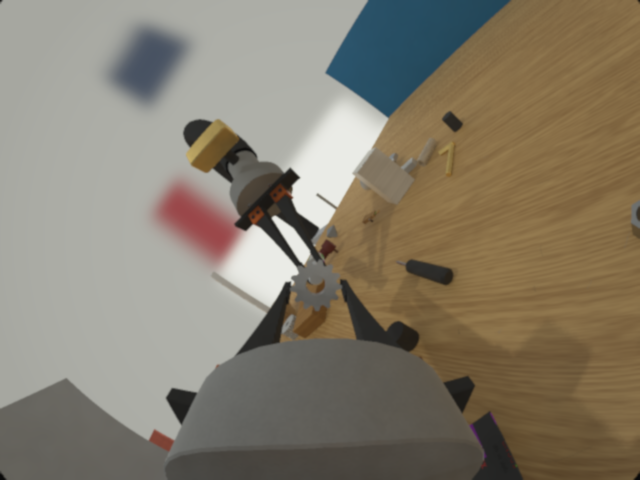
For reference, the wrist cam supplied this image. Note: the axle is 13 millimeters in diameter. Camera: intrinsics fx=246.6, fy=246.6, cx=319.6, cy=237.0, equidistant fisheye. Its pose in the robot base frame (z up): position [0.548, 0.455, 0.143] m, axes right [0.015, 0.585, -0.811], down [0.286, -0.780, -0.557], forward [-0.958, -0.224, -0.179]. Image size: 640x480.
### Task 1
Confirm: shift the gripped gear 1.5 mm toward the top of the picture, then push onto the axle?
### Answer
Not yet. That move goes the wrong way. Tilt the gripped gear's back end 9° toward the bottom of the picture, pivoting on its leading end. Shift the gripped gear 1.5 mm toward the bottom of the picture. Then guide it straight on.

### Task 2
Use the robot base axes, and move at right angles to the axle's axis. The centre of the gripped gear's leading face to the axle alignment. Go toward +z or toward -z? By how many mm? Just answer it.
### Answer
1.0 mm -z

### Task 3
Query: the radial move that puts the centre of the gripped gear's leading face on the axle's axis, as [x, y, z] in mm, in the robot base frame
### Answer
[0.4, -1.0, -1.0]

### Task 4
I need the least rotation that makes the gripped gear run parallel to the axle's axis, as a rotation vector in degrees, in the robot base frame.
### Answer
[0, 5, -8]

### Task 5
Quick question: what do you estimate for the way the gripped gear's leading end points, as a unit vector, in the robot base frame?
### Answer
[-0.91, -0.33, -0.23]
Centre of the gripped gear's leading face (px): x=315, y=284
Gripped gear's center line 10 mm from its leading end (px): x=315, y=284
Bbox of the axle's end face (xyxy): [309, 271, 322, 284]
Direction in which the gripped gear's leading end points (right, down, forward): [-0.02, 0.13, 0.99]
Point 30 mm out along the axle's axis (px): x=316, y=286
